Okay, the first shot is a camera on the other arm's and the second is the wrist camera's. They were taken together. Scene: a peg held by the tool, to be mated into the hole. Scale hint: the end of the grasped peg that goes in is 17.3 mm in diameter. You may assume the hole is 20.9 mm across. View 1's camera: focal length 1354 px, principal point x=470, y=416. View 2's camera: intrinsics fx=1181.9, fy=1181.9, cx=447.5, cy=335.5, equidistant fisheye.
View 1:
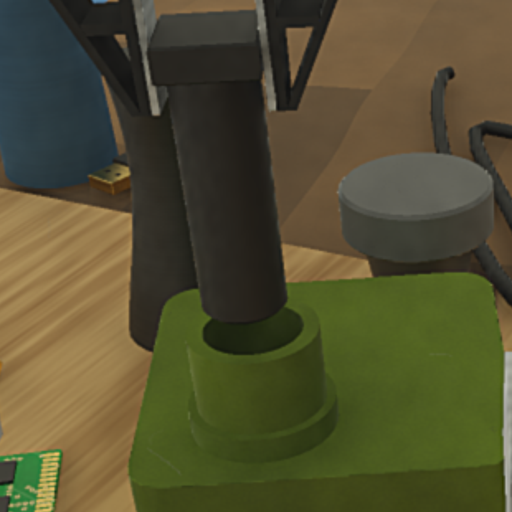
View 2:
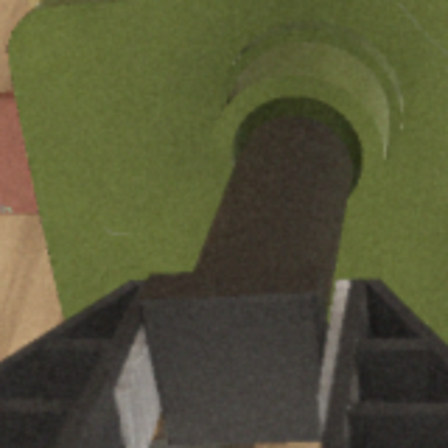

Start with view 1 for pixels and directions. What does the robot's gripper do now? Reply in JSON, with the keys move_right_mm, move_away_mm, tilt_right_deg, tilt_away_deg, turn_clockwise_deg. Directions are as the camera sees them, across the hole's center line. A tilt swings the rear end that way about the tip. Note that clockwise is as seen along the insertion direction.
{"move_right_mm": 0.8, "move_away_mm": 1.2, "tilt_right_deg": 0, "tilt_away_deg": 0, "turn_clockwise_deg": 0}
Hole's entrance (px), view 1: x=252, y=328
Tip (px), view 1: x=245, y=306
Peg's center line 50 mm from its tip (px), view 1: x=212, y=66
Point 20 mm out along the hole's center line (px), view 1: x=240, y=241
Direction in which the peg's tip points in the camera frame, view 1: [0.03, 0.83, 0.56]
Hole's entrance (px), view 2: x=296, y=158
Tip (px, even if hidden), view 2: x=295, y=166
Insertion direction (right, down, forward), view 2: [0.00, -0.52, 0.85]
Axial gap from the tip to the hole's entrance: 6.1 mm
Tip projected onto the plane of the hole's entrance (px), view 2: x=300, y=150
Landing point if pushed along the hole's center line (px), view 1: x=249, y=332
